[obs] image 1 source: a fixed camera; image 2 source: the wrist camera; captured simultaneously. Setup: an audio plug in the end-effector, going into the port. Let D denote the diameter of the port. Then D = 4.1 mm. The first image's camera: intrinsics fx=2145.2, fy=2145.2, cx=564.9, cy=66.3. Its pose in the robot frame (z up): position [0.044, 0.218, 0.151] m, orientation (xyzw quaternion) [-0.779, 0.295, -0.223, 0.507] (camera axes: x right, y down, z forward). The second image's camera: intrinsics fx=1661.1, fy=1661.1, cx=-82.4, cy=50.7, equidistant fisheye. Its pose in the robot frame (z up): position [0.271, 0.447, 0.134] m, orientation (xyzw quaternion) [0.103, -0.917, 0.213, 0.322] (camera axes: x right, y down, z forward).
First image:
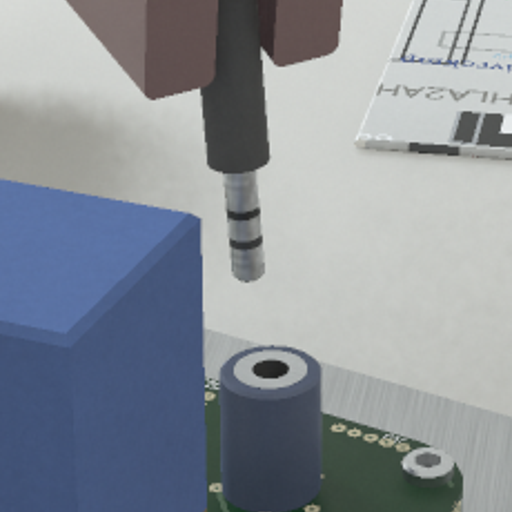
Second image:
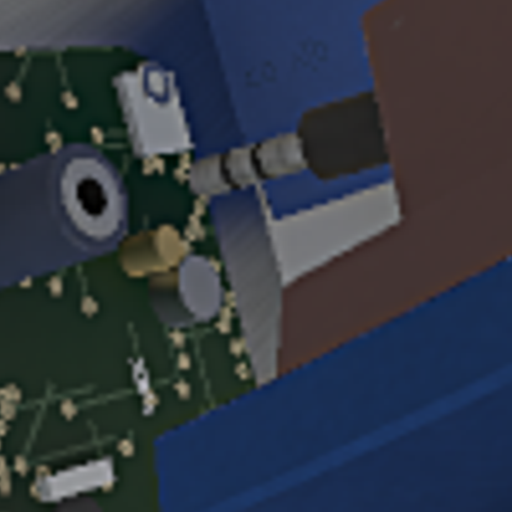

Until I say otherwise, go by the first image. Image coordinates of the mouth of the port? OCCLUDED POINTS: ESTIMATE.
(270, 369)
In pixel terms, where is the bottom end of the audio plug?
(249, 276)
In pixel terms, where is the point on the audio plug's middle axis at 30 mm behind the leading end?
(226, 19)
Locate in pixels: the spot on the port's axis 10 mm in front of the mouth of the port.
(270, 289)
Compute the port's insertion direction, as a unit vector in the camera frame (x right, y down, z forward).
[-0.05, 0.92, 0.39]
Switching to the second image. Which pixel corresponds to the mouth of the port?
(91, 197)
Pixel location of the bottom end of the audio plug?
(195, 180)
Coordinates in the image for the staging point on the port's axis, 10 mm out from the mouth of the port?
(167, 168)
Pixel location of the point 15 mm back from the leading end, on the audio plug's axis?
(328, 141)
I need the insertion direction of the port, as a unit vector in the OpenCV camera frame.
[-0.63, 0.32, 0.70]
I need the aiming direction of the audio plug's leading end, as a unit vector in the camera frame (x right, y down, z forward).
[-0.68, 0.27, 0.68]
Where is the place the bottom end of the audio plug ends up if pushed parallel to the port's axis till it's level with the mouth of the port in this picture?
(105, 213)
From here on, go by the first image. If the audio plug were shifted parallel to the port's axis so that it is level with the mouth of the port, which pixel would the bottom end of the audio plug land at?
(250, 371)
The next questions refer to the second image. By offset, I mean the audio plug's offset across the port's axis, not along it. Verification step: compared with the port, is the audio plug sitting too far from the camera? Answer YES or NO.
YES
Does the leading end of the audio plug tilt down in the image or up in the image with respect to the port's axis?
up
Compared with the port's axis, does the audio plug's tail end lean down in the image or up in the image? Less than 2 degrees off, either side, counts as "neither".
down
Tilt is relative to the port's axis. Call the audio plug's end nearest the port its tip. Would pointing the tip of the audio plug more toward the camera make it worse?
Yes
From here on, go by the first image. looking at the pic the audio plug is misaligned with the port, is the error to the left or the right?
to the left
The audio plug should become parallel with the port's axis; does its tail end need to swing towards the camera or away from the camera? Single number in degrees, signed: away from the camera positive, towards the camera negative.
0
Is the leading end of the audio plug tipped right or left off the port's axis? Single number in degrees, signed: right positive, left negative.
4
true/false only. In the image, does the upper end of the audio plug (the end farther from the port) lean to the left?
true
